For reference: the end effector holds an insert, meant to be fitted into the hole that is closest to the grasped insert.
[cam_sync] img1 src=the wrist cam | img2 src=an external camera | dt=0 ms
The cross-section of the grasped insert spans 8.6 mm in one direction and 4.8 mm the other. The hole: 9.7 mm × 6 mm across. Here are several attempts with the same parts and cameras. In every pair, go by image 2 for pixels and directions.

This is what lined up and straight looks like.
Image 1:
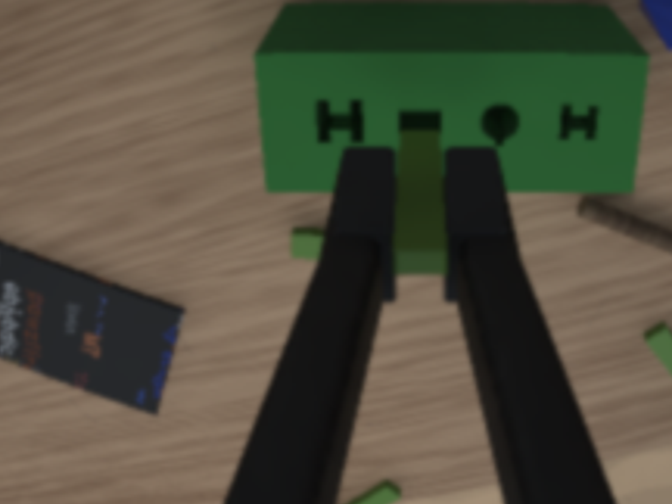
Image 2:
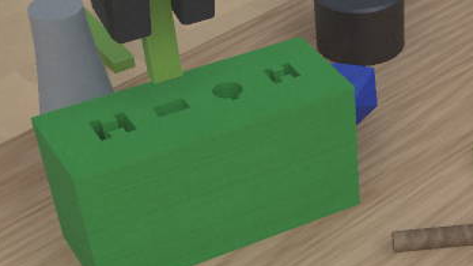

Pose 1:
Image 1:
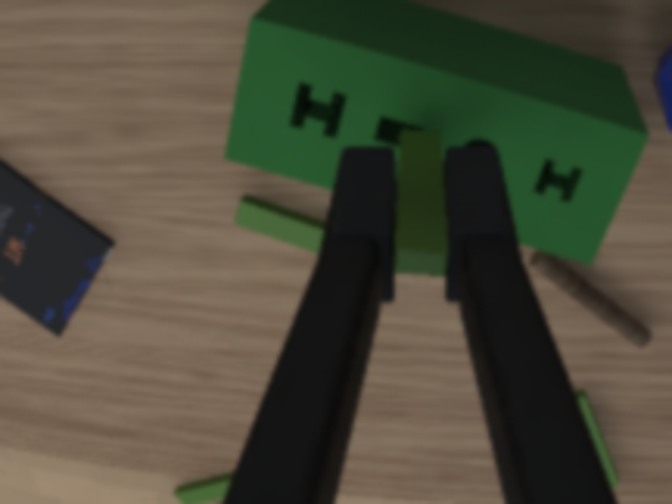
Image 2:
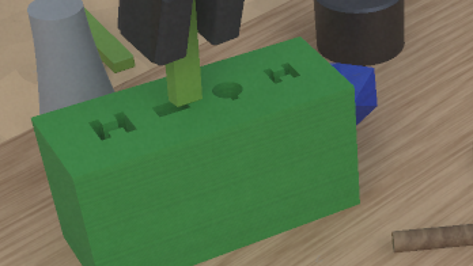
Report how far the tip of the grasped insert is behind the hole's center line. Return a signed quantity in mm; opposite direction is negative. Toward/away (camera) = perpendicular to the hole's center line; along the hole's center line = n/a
1.7

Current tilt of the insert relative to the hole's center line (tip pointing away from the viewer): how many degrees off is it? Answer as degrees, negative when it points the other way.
-3

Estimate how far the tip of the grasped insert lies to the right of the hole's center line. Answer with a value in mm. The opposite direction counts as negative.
4.5

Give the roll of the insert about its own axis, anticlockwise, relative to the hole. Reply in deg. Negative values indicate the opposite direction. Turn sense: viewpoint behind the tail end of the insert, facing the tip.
10
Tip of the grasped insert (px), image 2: [185, 100]
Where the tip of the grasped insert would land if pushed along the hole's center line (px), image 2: [185, 102]

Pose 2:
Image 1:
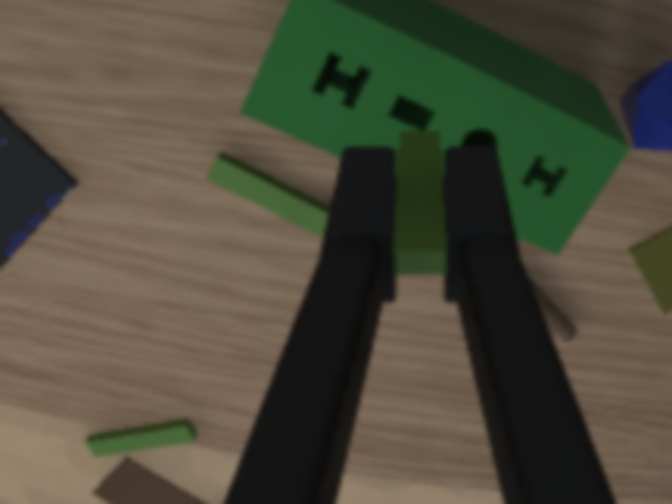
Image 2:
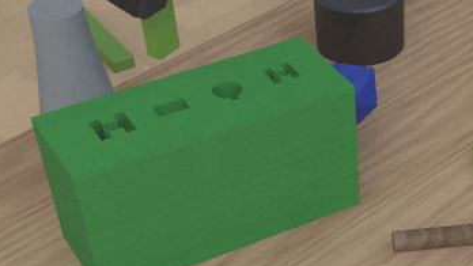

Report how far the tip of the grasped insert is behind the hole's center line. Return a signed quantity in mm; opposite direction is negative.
2.0

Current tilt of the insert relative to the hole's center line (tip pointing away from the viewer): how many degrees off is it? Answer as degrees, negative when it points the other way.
0

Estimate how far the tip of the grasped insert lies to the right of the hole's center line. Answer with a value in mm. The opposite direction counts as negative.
0.8

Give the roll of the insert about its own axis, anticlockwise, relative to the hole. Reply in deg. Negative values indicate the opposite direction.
27
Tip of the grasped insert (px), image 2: [164, 52]
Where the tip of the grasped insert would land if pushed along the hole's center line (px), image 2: [173, 103]

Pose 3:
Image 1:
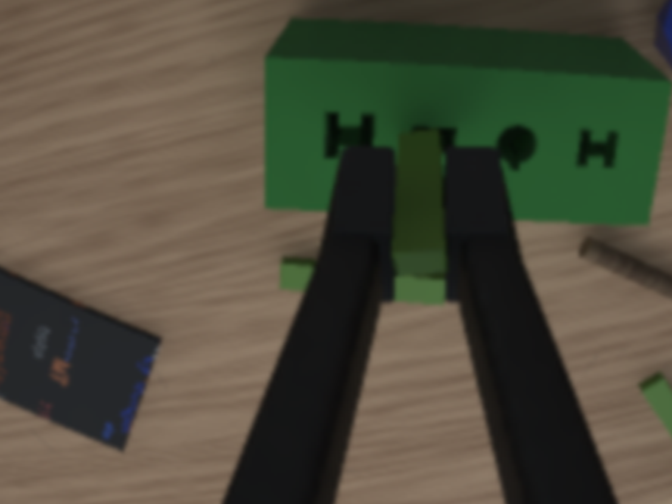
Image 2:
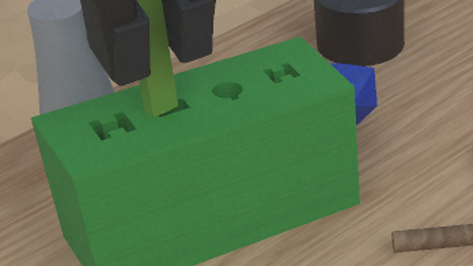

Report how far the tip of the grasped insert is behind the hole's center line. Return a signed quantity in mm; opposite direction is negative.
-0.9

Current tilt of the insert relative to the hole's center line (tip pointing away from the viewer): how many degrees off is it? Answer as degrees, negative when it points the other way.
5

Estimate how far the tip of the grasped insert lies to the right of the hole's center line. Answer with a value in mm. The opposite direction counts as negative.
-2.8

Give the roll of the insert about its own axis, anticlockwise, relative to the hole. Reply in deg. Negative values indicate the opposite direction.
11
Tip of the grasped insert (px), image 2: [161, 109]
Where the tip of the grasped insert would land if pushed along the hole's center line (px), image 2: [161, 110]

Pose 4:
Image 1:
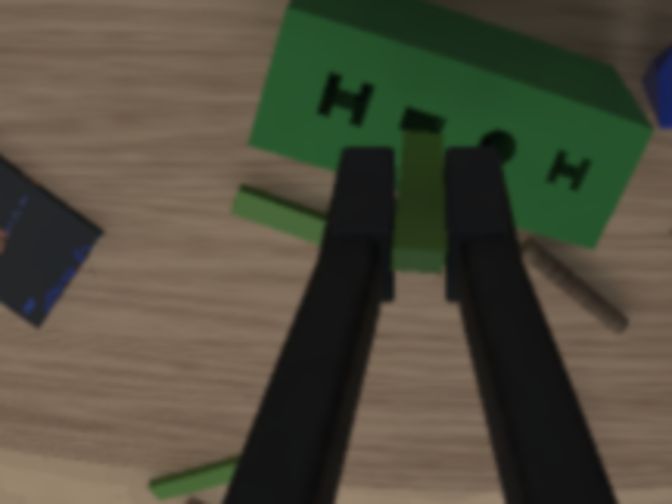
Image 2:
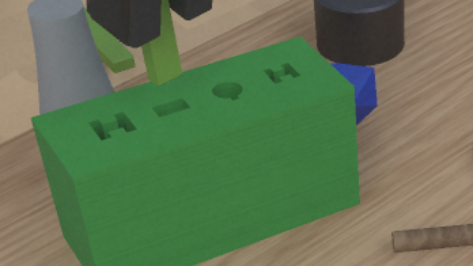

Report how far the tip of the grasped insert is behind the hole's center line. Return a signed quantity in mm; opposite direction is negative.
0.0

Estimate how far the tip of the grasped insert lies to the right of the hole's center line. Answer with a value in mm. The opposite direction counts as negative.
0.0

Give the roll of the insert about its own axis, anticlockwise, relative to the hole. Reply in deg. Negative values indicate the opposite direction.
14
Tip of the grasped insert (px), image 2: [166, 78]
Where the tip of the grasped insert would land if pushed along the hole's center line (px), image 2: [171, 107]

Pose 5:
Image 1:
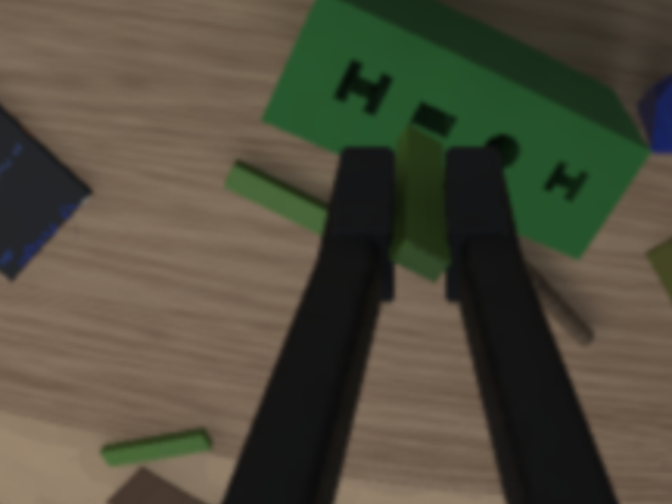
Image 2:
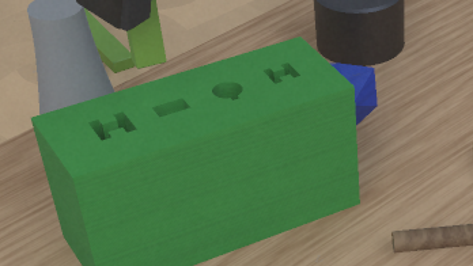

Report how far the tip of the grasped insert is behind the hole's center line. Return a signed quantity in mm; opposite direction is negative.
-1.0

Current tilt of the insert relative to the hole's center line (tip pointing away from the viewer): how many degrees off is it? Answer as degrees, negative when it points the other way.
0

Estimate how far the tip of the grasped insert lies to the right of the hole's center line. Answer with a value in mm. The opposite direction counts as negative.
-3.7

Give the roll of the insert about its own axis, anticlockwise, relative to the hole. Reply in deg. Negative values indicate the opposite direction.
-5
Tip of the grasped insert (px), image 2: [149, 62]
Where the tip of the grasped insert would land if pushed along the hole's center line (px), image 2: [158, 111]
